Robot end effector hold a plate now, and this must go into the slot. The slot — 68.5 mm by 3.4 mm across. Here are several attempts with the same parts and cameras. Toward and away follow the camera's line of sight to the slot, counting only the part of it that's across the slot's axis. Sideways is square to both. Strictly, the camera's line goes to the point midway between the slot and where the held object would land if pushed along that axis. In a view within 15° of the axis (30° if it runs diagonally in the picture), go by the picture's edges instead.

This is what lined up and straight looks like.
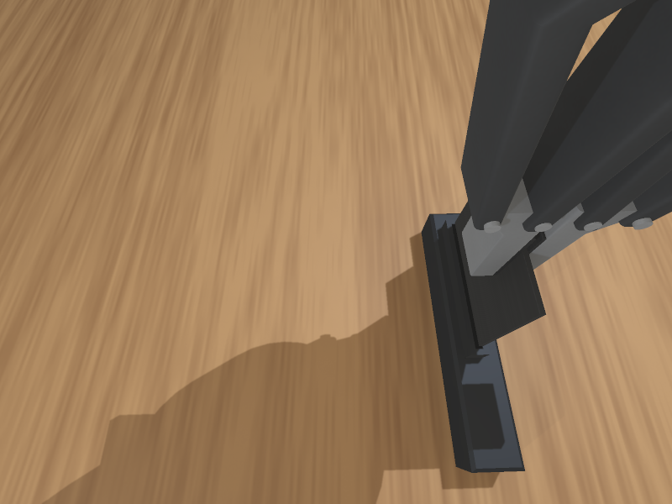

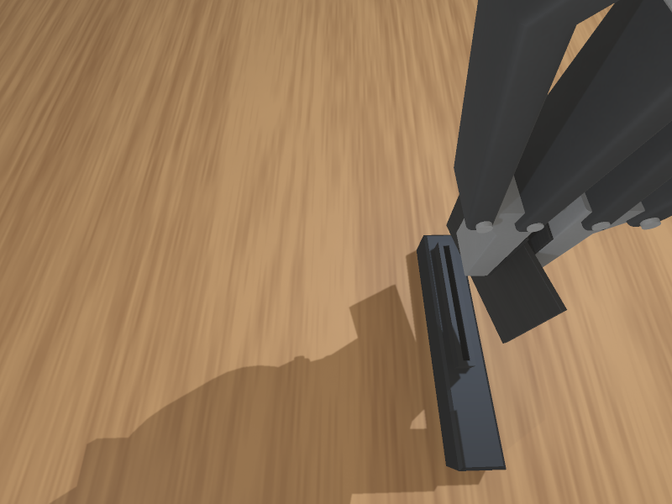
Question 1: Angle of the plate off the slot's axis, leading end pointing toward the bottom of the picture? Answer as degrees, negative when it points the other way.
0
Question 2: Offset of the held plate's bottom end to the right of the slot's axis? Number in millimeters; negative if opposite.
2
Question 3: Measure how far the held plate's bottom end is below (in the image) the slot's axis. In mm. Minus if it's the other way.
-2
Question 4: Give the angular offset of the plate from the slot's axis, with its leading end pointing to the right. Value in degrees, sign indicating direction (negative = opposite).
4
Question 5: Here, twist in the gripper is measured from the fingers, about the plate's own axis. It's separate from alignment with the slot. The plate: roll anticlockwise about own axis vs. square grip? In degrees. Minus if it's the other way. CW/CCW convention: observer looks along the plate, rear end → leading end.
14
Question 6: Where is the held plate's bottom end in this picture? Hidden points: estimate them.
[474, 279]
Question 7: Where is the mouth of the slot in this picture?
[455, 298]
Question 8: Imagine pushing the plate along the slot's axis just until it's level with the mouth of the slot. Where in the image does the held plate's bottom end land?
[458, 295]
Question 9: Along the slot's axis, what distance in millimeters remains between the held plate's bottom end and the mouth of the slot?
26 mm

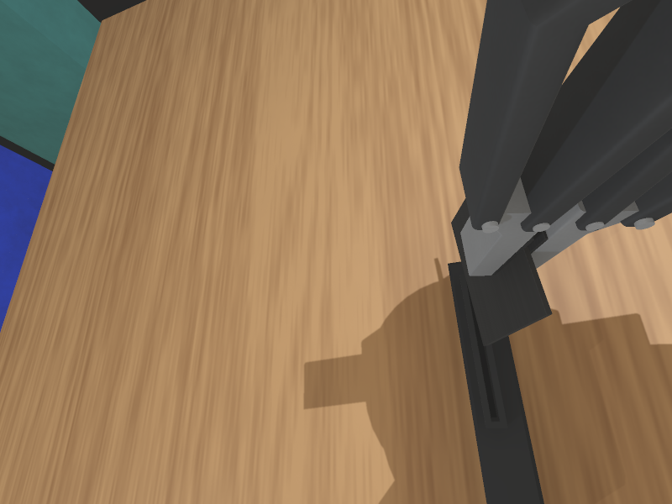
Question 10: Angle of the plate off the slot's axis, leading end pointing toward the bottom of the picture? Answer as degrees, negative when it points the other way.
5
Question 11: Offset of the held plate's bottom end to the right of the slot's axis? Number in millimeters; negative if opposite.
-2
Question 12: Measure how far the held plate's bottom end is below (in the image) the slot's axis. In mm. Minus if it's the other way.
-32
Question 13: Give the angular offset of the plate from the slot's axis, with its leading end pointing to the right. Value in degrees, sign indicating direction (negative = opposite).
-20
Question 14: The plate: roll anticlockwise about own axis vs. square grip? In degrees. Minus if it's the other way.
4
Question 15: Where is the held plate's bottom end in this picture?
[467, 279]
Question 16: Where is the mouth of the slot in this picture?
[481, 344]
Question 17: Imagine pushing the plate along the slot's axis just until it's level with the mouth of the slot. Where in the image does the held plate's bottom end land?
[468, 282]
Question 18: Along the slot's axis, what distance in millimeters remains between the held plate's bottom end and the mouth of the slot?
Hard to tell from nearly end-on: probably 0 to 12 mm. A side view would settle it.

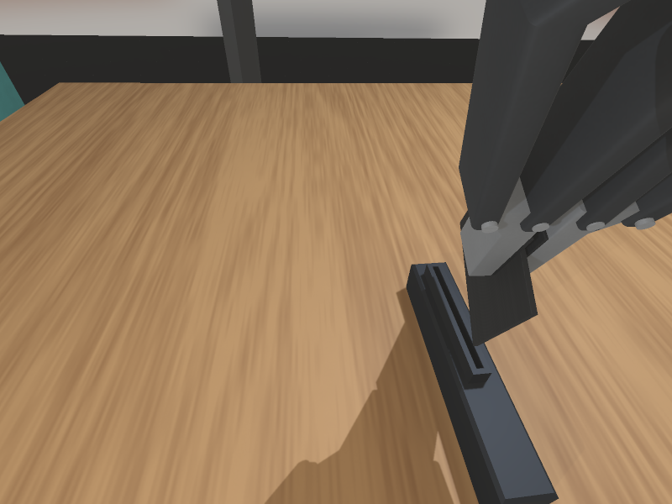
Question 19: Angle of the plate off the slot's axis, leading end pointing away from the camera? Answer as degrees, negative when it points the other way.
19
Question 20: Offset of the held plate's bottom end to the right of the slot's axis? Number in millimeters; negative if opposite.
0
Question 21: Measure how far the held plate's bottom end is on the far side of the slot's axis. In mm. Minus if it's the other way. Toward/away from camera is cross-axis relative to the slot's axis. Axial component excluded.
4
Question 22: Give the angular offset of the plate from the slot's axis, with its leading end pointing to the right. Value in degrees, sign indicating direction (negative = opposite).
-10
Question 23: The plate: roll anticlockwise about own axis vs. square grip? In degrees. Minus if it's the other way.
-5
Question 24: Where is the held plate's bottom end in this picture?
[467, 279]
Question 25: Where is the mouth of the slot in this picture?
[454, 310]
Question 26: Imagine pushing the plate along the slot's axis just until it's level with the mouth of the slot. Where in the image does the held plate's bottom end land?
[457, 306]
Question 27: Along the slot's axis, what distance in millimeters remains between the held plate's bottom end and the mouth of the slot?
22 mm
